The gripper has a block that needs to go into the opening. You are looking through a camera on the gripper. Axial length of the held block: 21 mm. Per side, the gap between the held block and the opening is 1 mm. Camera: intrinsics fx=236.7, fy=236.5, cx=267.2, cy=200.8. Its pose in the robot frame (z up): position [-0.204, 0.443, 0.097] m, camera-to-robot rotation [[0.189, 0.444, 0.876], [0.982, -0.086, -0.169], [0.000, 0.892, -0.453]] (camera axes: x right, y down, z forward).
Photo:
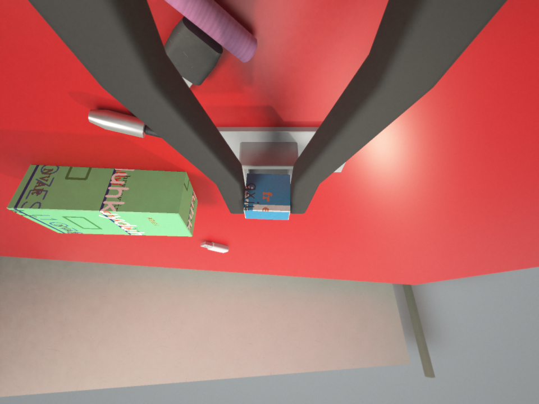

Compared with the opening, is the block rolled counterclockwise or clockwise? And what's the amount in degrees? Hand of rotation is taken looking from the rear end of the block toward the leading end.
0°
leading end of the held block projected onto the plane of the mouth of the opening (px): (268, 164)
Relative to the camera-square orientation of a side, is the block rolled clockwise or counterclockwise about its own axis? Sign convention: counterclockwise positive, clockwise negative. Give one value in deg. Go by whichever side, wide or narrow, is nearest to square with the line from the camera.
1
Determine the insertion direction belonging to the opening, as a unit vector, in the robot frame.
[0.00, 0.00, -1.00]
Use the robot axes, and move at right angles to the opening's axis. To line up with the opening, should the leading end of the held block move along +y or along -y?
-y
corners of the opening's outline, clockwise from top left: (247, 171), (289, 171), (288, 182), (249, 182)
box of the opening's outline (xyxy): [247, 171, 289, 182]
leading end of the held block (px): (268, 179)
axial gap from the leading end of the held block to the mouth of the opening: 9.3 mm
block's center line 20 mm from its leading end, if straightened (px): (268, 213)
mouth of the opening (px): (268, 176)
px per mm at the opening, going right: 1.7
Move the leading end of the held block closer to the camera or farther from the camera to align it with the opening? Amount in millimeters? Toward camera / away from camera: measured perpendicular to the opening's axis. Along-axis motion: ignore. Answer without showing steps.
farther, 12.4 mm
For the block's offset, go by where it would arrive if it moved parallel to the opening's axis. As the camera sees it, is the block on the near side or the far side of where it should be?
the near side
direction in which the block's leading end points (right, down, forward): [0.04, -0.89, 0.45]
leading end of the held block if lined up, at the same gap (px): (268, 190)
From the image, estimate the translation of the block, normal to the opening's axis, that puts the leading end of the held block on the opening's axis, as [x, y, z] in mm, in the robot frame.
[12.2, -2.2, 0.0]
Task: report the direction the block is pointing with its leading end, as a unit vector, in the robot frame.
[0.01, 0.04, -1.00]
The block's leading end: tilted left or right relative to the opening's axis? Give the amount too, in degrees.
right, 2°
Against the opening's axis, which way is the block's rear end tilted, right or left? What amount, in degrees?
left, 2°
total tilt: 2°
